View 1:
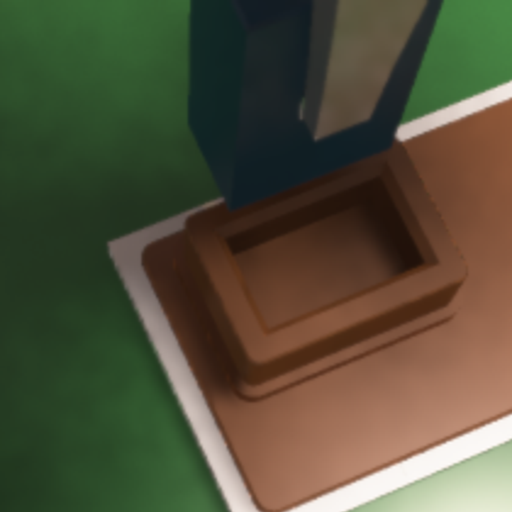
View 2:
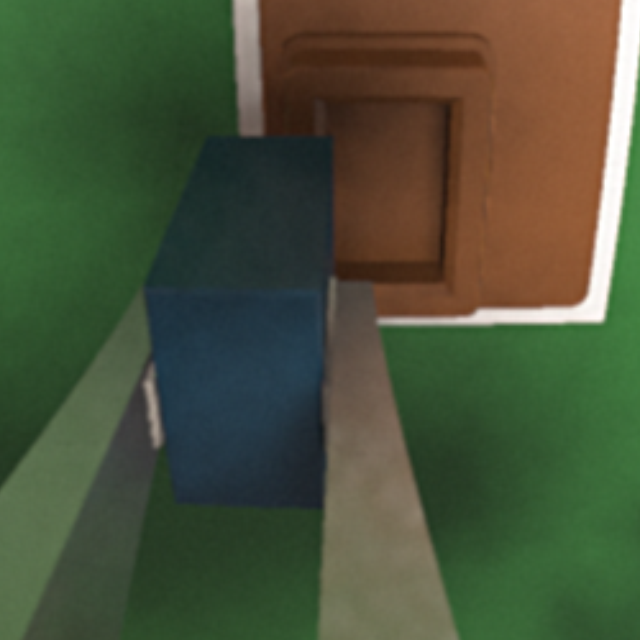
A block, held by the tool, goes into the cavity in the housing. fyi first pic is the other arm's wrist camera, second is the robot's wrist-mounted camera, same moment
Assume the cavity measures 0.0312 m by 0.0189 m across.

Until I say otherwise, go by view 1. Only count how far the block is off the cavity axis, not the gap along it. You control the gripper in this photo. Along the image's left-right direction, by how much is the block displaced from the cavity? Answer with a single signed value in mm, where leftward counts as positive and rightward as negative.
+11 mm

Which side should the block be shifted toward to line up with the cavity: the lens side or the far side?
the lens side

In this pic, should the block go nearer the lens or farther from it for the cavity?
Nearer
